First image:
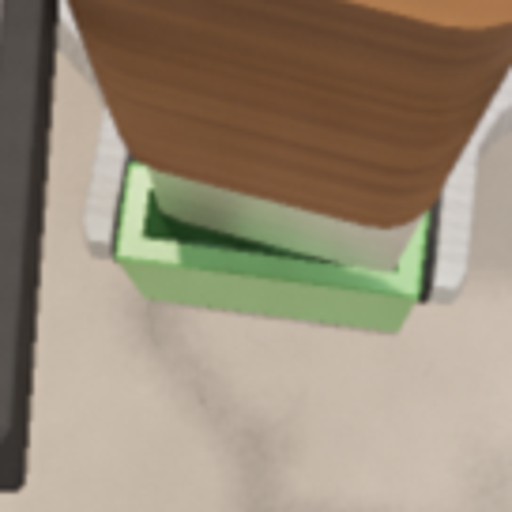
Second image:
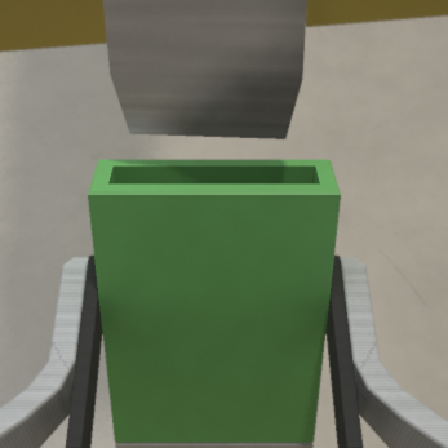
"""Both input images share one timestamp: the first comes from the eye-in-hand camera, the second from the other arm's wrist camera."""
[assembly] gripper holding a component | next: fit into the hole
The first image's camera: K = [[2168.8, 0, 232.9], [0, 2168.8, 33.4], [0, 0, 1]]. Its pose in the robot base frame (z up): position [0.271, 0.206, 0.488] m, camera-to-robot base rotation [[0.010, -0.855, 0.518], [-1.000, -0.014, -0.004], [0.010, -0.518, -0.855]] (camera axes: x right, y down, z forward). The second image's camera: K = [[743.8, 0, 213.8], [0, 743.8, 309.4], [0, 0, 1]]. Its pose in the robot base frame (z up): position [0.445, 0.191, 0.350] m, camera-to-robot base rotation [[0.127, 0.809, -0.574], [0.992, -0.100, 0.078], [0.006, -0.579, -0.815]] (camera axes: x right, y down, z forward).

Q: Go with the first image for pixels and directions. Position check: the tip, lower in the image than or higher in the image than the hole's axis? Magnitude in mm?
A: lower, 2 mm

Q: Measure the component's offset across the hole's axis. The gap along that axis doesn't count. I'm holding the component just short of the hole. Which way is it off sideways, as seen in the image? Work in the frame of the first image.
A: Right.

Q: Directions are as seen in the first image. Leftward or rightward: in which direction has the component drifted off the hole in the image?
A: Rightward

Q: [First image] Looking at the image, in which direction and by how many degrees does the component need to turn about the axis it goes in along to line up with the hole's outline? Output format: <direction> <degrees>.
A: counterclockwise 7.3

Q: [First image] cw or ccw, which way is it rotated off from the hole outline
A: cw

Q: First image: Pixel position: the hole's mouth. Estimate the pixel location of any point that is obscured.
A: [272, 230]

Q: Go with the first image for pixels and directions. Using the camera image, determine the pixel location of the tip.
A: [278, 241]

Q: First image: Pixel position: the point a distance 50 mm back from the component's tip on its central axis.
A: [282, 168]

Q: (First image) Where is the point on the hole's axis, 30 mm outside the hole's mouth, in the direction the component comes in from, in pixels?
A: [268, 189]

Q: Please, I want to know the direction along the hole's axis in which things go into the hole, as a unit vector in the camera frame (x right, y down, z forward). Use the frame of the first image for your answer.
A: [0.03, 0.21, 0.98]

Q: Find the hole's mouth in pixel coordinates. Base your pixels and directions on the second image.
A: [214, 174]

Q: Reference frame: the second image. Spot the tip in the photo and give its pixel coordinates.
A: [207, 135]

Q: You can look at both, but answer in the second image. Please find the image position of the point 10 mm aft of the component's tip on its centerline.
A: [205, 58]

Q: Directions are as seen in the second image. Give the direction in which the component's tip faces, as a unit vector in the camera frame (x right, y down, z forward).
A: [0.02, 0.81, 0.58]

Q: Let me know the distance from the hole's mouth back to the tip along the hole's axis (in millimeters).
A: 5 mm

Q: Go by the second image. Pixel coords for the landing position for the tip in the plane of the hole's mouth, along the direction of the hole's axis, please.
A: [207, 169]

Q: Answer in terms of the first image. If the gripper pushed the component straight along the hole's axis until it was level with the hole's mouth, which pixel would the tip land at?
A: [278, 246]
